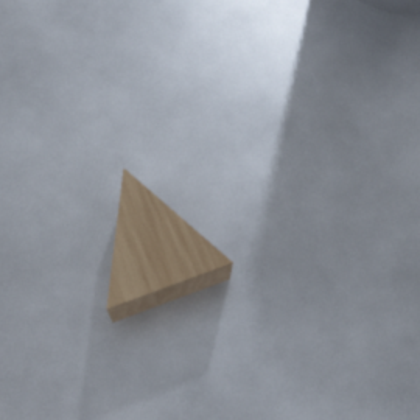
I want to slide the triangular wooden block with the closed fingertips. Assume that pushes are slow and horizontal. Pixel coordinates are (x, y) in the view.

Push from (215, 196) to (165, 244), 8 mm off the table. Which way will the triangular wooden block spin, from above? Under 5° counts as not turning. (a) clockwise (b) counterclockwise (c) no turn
c
